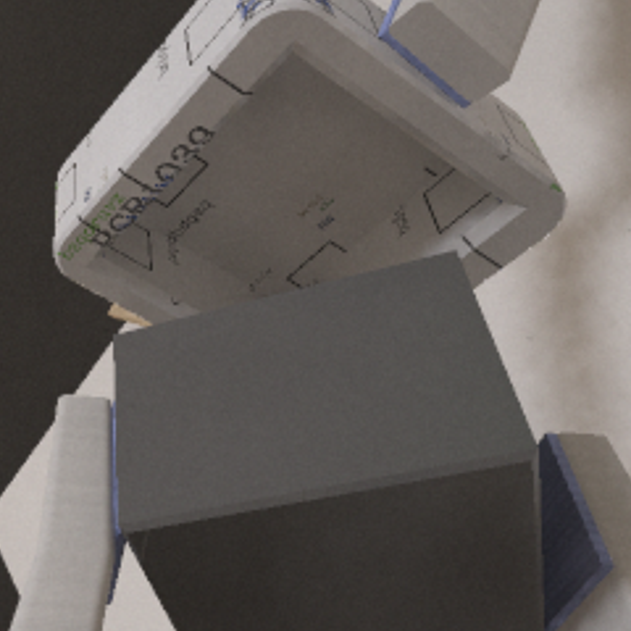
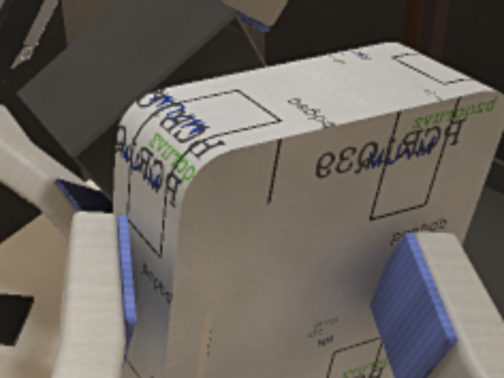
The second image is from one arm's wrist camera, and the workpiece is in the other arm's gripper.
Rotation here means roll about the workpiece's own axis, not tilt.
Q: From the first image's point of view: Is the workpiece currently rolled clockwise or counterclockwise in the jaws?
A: Counterclockwise

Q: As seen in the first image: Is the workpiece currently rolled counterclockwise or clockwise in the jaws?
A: Counterclockwise
